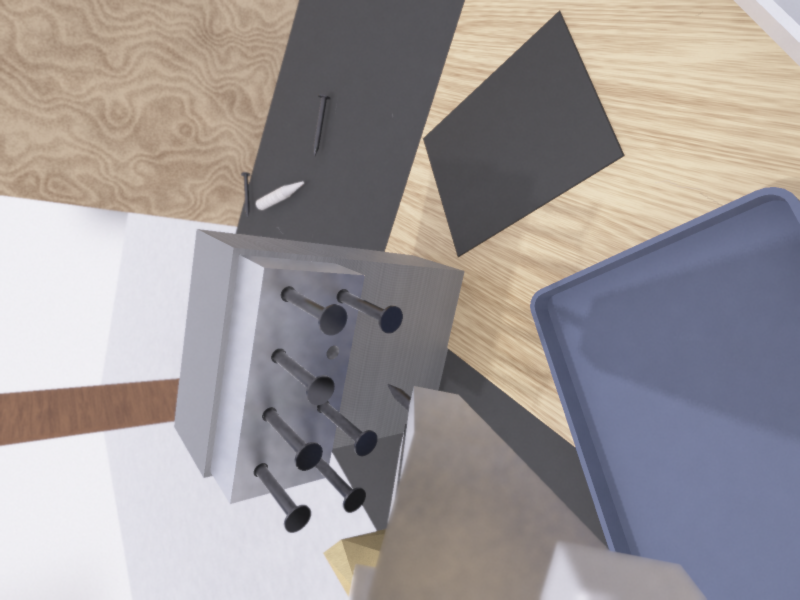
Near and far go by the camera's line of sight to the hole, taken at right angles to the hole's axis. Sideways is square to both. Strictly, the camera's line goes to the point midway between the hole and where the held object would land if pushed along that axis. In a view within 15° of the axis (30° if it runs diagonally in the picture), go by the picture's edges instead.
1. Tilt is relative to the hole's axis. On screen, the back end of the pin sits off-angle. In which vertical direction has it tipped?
Down
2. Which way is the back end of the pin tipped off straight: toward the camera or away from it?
The back end is tipped away from the camera.
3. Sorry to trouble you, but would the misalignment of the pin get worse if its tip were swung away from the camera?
No
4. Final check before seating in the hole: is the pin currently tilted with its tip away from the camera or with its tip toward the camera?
It is tilted with its tip 5.1° toward the camera.
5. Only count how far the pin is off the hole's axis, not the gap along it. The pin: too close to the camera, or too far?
Too far
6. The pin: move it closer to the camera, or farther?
Closer
